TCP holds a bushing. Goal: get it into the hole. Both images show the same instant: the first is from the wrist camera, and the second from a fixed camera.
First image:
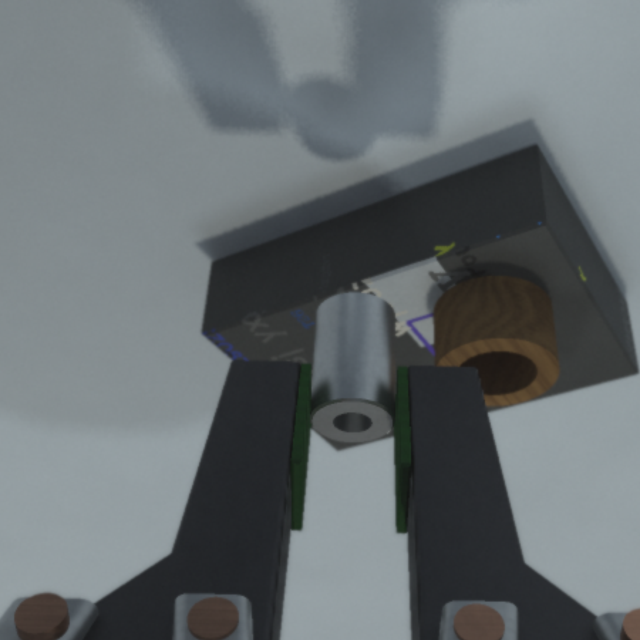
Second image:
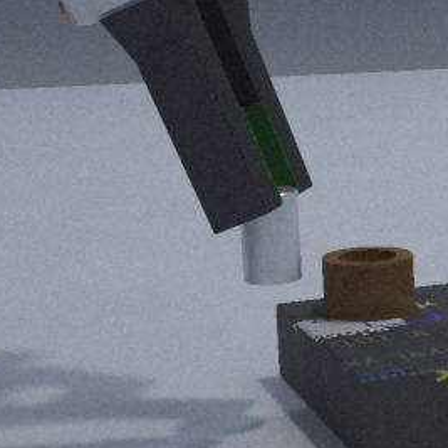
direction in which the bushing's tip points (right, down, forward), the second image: [0.03, 0.98, 0.19]
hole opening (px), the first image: (496, 373)
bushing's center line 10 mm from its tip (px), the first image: (353, 377)
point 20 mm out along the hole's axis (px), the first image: (505, 497)
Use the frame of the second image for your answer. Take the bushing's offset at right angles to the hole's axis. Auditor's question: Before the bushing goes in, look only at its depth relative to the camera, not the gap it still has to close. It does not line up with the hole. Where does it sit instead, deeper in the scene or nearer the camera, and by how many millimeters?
Nearer the camera, 17 mm
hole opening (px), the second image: (367, 255)
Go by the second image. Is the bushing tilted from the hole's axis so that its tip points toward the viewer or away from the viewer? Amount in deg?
0°
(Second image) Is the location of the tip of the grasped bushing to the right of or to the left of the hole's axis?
left
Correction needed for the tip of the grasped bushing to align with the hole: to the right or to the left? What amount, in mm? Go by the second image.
19 mm right
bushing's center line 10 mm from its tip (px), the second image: (269, 226)
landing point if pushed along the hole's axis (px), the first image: (355, 315)
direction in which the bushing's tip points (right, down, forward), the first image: [0.01, -0.79, 0.61]
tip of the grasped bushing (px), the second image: (272, 278)
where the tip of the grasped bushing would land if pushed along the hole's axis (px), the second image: (272, 279)
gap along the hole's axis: 0 mm
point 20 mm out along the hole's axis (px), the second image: (363, 157)
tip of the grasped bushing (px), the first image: (355, 316)
